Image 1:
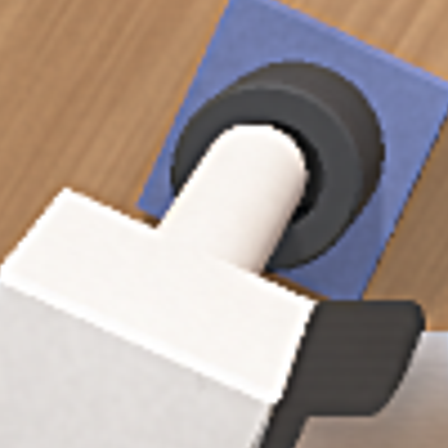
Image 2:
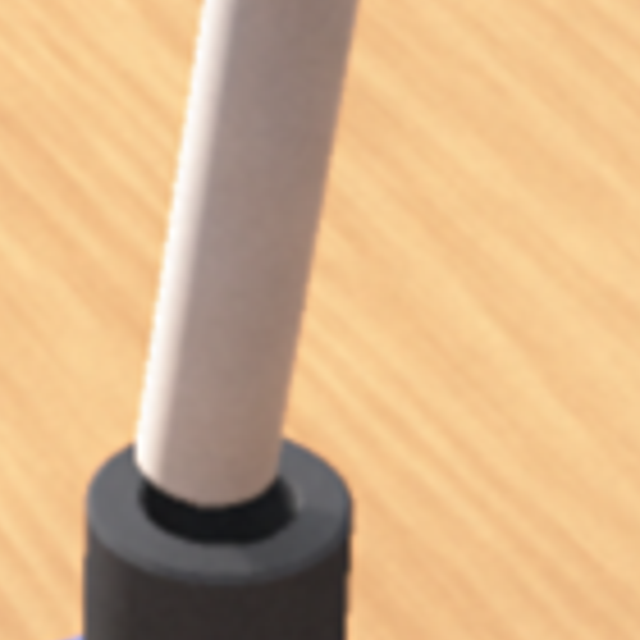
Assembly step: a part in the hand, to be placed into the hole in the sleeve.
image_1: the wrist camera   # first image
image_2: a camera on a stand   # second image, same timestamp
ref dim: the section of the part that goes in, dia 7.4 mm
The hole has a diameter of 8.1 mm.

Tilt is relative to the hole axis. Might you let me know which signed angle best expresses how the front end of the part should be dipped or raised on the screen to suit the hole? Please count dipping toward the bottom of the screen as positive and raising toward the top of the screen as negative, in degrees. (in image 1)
+7°

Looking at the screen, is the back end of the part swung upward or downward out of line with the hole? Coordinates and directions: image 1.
downward

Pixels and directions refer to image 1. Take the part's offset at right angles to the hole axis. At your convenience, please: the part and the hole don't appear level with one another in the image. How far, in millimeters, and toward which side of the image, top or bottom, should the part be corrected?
Toward the bottom, 1 mm
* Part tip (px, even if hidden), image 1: [257, 170]
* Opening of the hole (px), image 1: [265, 178]
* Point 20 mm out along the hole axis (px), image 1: [219, 222]
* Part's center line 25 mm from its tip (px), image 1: [197, 271]
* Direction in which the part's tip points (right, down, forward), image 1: [0.04, -0.26, 0.96]
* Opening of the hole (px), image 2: [220, 497]
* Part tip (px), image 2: [204, 472]
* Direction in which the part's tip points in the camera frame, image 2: [-0.23, 0.74, 0.63]
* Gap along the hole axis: 1 mm
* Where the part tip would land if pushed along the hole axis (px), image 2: [203, 495]
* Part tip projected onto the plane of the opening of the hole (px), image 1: [260, 167]

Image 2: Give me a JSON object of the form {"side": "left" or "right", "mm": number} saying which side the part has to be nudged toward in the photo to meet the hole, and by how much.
{"side": "right", "mm": 1}

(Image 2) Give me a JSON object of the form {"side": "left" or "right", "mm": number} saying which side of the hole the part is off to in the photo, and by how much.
{"side": "left", "mm": 1}

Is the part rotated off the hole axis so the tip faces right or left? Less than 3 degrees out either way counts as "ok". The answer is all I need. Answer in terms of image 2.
Left

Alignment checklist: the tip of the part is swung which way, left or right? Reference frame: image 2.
left
